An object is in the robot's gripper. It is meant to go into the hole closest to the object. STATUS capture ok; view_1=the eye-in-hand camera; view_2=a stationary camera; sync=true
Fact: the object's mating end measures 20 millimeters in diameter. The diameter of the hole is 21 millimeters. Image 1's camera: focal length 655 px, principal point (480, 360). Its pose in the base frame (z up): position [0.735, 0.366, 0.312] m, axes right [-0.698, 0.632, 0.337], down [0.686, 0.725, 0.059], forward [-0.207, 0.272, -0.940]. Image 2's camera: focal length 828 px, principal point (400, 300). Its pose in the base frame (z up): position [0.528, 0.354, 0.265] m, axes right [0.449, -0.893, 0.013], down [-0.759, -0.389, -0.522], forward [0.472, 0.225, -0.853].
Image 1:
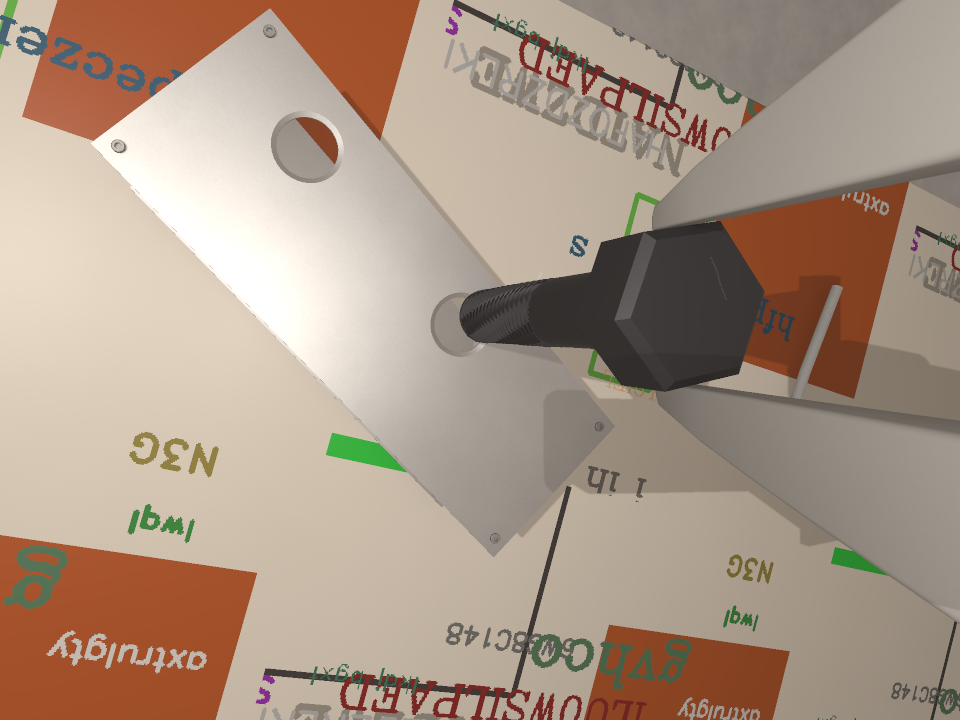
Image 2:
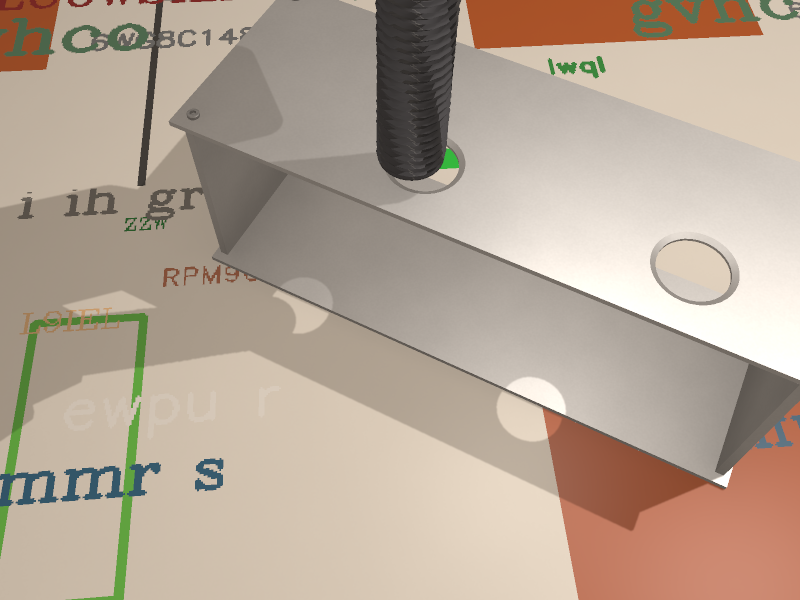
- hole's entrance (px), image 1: (461, 324)
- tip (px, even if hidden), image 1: (483, 316)
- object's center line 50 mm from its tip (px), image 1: (540, 313)
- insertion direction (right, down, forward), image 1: [-0.34, -0.06, 0.94]
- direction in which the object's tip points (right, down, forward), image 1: [-0.34, -0.05, 0.94]
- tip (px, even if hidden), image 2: (410, 155)
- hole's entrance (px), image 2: (424, 161)
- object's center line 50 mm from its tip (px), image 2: (417, 15)
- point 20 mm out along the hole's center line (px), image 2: (427, 114)
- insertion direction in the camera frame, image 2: [-0.01, 0.52, 0.85]
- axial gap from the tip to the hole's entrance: 8.5 mm
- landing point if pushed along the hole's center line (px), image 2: (410, 174)
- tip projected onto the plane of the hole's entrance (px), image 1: (476, 316)
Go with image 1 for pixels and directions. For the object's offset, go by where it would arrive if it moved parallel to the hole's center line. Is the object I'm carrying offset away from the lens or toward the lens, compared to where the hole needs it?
It's offset away from the lens.
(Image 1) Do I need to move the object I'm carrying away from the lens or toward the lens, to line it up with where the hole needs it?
I need to move it toward the lens.
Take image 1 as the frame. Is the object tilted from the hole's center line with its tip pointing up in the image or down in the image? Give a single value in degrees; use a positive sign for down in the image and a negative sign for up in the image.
+1
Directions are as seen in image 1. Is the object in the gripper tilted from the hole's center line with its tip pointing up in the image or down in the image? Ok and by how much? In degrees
down, 1 degree
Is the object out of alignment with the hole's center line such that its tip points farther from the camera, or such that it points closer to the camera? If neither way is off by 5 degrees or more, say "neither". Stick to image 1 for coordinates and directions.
neither
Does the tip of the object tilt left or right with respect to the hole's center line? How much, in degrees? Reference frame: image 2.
0 degrees
